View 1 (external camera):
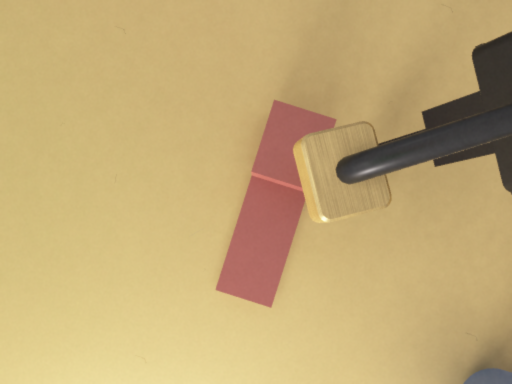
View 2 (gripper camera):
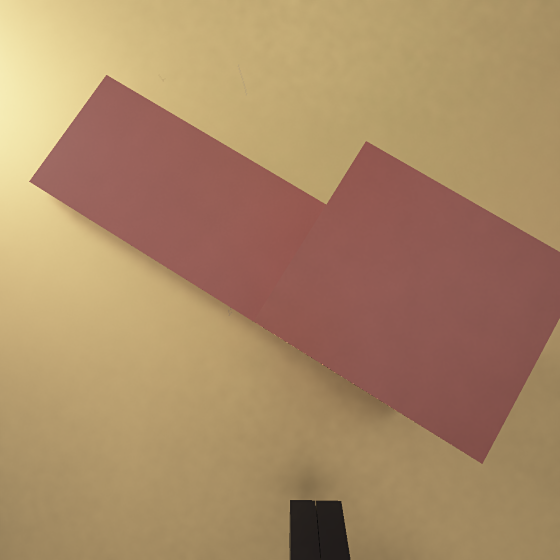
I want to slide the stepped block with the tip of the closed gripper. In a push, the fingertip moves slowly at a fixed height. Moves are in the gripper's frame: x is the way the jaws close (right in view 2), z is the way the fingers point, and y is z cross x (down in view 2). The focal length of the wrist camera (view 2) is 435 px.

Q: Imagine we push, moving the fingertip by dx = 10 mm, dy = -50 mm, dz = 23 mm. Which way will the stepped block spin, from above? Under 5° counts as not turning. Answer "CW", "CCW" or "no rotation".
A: CCW

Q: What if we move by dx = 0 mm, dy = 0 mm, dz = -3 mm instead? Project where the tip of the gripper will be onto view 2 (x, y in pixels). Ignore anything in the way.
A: (315, 523)
